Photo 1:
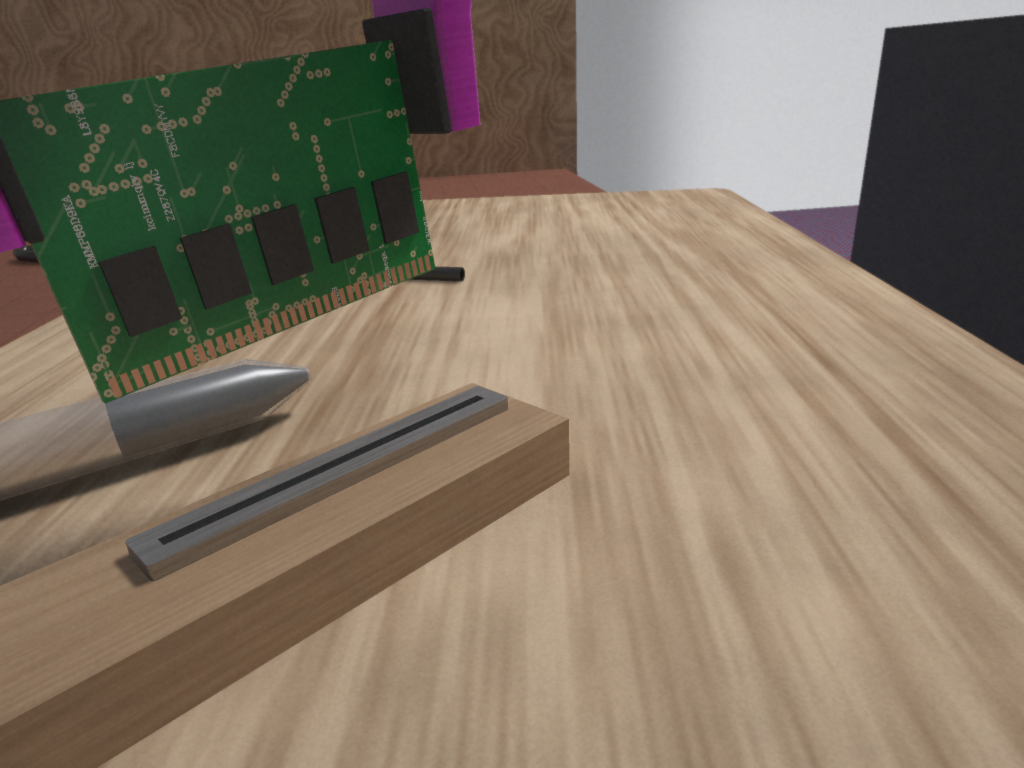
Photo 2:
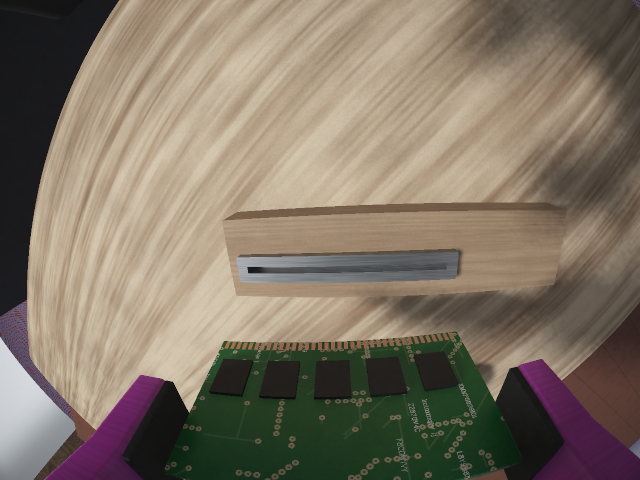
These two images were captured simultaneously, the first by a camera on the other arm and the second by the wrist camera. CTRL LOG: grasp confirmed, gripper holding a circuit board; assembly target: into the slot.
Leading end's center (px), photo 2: [340, 343]
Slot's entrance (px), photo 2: [344, 269]
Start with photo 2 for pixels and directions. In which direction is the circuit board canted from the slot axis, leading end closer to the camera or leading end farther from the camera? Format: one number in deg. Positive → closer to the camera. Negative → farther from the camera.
0
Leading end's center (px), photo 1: [293, 325]
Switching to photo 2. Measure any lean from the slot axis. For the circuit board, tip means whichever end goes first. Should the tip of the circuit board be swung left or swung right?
It should be swung right.
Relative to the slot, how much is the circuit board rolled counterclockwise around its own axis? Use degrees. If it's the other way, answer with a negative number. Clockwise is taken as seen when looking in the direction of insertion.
-1
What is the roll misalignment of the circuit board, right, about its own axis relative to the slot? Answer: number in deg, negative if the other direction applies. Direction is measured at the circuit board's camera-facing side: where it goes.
+1
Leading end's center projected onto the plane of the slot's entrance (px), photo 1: [313, 436]
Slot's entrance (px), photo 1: [347, 457]
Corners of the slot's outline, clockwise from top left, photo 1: [161, 537], [475, 396], [482, 399], [167, 543]
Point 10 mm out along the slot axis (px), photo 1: [340, 414]
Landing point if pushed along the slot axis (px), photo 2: [345, 301]
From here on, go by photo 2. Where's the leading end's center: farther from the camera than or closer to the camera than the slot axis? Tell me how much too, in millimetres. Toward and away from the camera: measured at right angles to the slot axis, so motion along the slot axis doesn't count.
13.8 mm farther
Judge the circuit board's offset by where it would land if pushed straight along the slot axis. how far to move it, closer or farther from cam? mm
closer, 13.8 mm
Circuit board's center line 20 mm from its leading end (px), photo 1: [265, 232]
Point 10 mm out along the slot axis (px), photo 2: [343, 281]
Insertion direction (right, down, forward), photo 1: [0.04, 0.91, 0.40]
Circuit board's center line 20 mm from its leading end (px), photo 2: [341, 390]
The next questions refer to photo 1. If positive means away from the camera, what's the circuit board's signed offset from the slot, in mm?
+12.4 mm
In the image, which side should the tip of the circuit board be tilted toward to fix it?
Left
